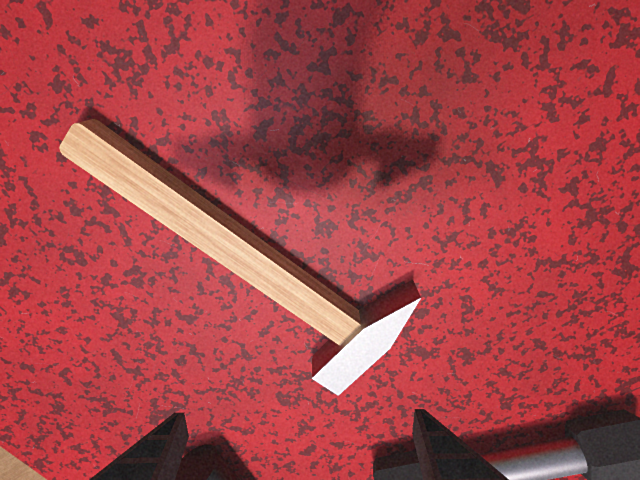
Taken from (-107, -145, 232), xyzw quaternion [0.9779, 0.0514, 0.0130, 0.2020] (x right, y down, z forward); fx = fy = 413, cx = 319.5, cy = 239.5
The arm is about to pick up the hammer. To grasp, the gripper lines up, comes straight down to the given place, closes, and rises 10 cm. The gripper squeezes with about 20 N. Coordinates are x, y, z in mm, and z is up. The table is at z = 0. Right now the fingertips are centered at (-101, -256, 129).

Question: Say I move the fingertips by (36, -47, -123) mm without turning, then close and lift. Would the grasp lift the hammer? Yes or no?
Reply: Yes
